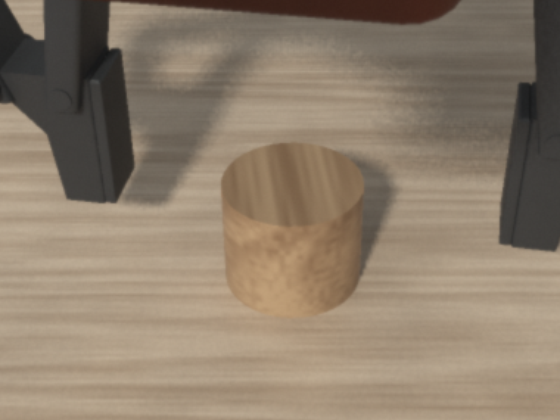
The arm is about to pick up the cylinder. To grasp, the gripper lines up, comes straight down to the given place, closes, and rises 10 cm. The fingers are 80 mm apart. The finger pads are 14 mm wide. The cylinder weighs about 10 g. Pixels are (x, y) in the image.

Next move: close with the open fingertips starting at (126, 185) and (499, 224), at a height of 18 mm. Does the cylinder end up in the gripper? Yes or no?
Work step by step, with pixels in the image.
Way in: clear.
The fingers overlap it by 6 mm from their tips.
Width at the pads: 29 mm
Once gripped, the pads press on it head-on.
Weight: about 10 g
Center of mass: (292, 228), 1 mm horizontally from the middle of where it's gripped
The pads can hold that.
Answer: Yes
